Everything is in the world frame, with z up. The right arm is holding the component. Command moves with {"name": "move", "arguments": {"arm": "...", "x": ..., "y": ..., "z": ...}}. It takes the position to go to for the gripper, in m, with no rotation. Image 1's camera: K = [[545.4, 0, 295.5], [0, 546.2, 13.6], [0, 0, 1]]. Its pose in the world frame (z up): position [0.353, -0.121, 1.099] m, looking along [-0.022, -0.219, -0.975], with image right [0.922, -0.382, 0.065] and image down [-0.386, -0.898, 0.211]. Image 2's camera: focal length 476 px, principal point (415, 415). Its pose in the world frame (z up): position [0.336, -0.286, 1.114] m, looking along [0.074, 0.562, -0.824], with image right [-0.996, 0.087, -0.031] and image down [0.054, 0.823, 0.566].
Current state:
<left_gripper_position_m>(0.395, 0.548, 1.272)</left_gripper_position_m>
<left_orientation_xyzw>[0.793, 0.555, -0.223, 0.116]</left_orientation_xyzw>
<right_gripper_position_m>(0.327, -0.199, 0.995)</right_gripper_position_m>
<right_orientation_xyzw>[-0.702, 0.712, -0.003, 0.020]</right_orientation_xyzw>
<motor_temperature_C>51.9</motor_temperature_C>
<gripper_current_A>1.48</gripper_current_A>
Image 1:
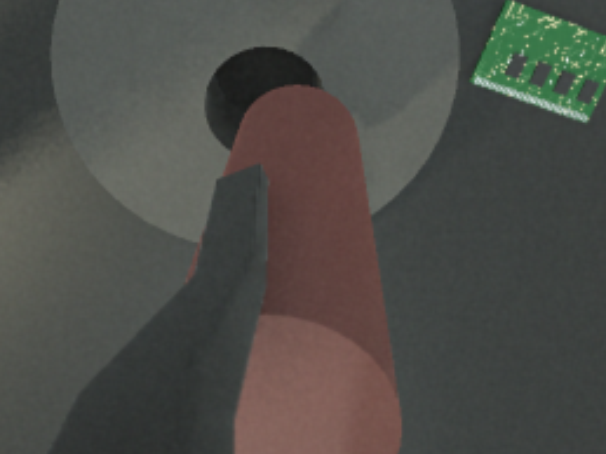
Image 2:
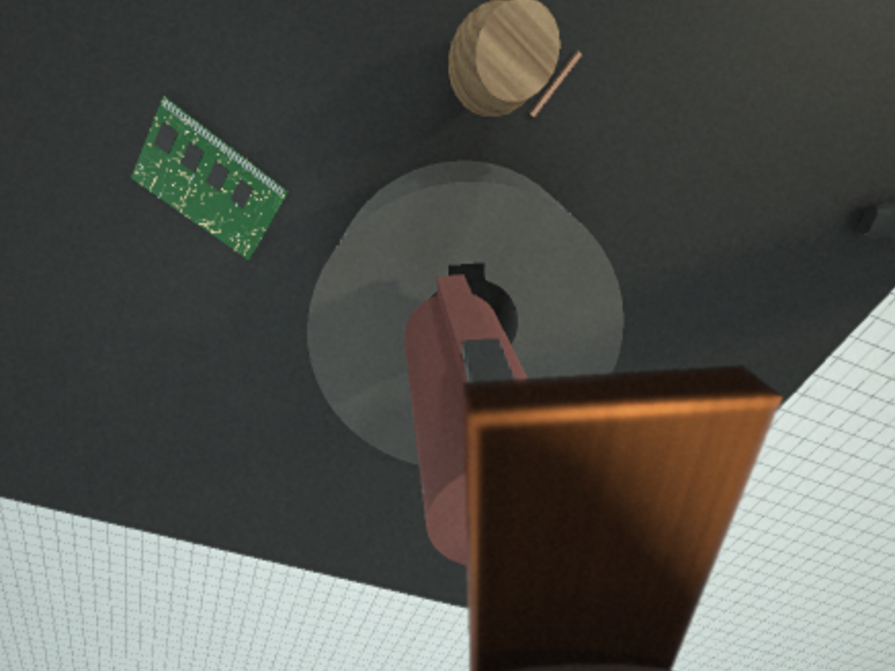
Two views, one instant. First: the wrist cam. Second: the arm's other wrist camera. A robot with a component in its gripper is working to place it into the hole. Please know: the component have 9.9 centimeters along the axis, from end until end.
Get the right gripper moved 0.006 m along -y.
{"name": "move", "arguments": {"arm": "right", "x": 0.327, "y": -0.205, "z": 0.995}}
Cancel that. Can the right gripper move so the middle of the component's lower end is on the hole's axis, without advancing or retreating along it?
{"name": "move", "arguments": {"arm": "right", "x": 0.319, "y": -0.192, "z": 0.995}}
